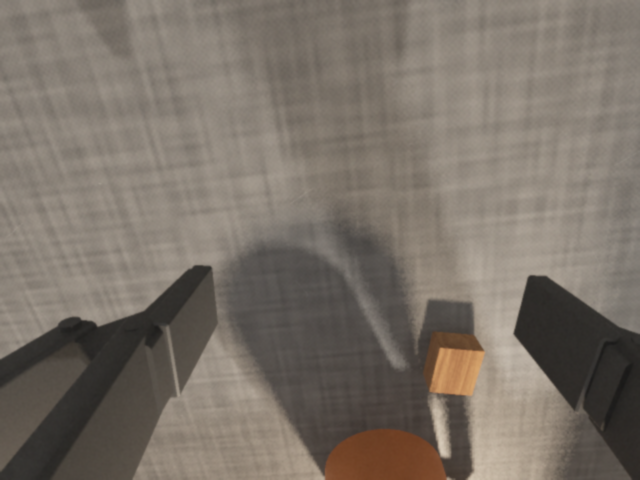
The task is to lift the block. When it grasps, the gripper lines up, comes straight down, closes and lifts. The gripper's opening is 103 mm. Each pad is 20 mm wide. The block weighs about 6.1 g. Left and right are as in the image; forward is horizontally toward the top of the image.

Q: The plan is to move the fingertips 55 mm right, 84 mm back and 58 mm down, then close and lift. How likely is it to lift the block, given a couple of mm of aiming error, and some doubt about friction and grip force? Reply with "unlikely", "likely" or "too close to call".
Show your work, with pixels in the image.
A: Open fingertips: (356, 373) and (536, 380)
Their height above the table: 5 mm
Way in: clear.
The fingers overlap it by 10 mm from their tips.
Width at the pads: 23 mm
Once gripped, the pads press on it head-on.
Weight: about 6.1 g
Center of mass: (452, 363), 10 mm horizontally from the middle of where it's gripped
The pads can hold that.
Answer: likely
